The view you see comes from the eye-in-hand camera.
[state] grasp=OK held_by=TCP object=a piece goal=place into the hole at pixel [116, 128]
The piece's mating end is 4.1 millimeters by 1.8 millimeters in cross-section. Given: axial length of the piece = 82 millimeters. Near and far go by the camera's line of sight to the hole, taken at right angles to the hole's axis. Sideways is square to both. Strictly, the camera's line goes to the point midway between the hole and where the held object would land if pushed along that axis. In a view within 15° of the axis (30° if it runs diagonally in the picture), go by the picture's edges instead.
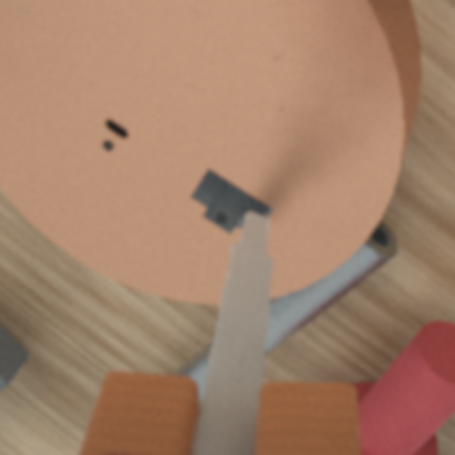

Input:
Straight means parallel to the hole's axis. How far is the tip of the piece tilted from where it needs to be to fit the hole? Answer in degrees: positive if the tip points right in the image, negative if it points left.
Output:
-5°
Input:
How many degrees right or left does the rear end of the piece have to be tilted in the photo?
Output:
5° left.
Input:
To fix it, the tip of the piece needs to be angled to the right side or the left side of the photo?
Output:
It needs to be angled to the right side.
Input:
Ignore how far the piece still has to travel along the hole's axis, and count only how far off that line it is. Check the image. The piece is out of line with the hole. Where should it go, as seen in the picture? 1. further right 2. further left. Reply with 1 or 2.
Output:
2
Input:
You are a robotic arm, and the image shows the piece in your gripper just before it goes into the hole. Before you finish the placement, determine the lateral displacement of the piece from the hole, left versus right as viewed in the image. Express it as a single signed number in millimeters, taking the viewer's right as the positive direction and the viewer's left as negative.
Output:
+26.8 mm
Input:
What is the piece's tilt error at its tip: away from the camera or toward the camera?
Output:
The tip is off by 19° away from the camera.
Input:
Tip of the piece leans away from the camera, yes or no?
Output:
Yes
